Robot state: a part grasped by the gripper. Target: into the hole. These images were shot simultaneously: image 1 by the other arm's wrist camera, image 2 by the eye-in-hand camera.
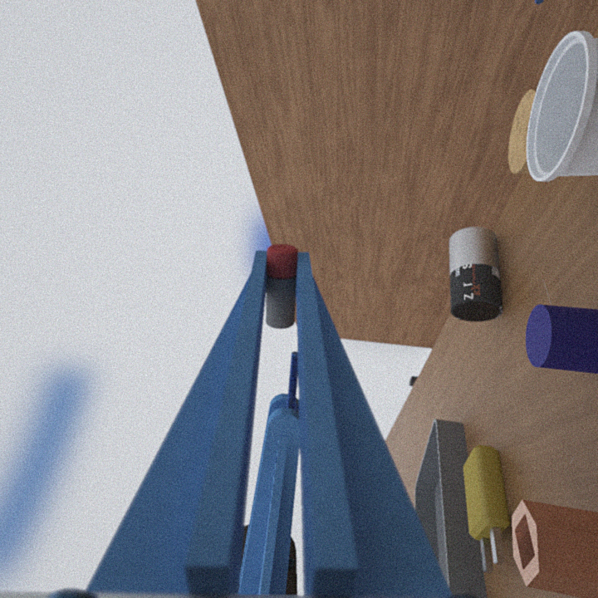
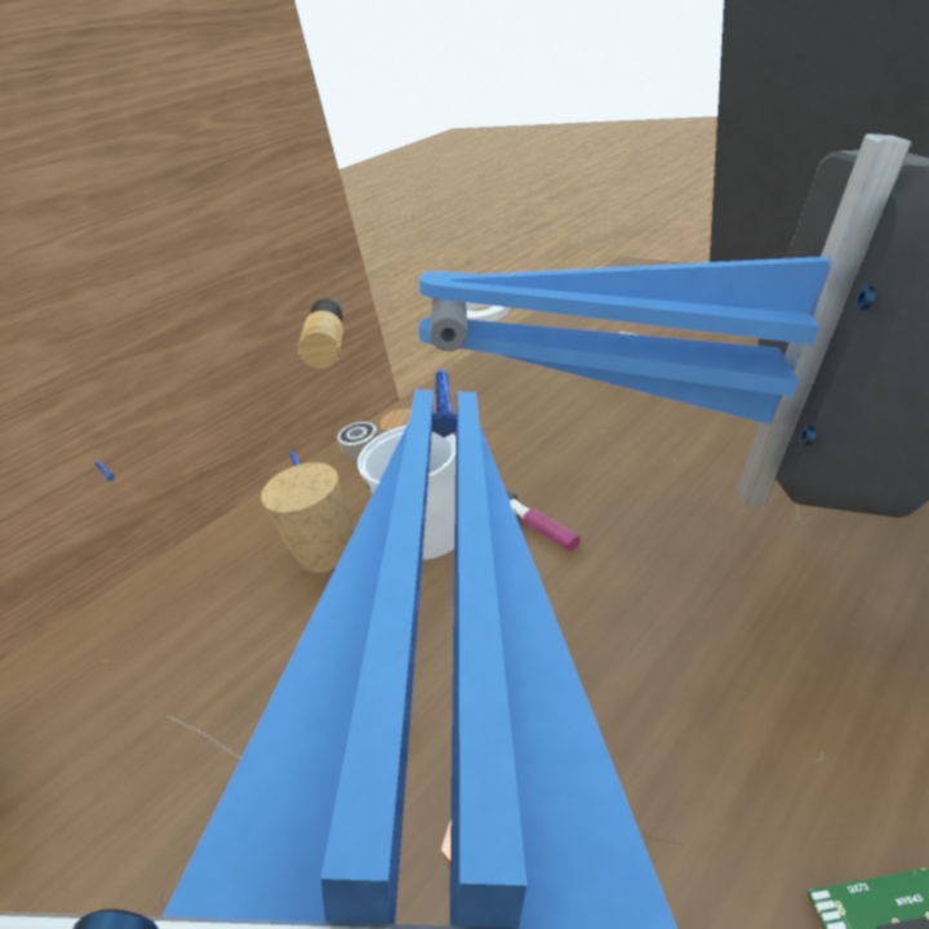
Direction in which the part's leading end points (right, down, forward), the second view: [-0.04, -0.53, 0.85]
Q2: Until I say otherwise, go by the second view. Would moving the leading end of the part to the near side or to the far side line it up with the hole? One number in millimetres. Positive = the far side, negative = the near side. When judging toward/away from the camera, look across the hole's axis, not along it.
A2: -5
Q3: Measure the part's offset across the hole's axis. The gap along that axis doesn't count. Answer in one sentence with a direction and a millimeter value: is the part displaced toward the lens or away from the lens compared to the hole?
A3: It is displaced 5 mm away from the lens.
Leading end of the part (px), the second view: [441, 375]
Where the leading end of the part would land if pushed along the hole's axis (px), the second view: [442, 355]
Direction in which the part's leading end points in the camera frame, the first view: [0.08, -0.95, -0.30]
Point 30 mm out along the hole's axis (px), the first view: [277, 405]
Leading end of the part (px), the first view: [295, 353]
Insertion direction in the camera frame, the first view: [0.04, -0.94, -0.35]
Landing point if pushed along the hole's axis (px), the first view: [297, 322]
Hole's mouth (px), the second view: [448, 334]
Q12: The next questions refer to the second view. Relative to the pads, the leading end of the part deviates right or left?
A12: Left
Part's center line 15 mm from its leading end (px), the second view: [443, 406]
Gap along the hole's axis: 11 mm
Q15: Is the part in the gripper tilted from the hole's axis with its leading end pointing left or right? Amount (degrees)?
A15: Left, 3 deg
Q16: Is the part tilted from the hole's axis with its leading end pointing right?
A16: No
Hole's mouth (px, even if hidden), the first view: [280, 323]
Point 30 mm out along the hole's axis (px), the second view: [445, 396]
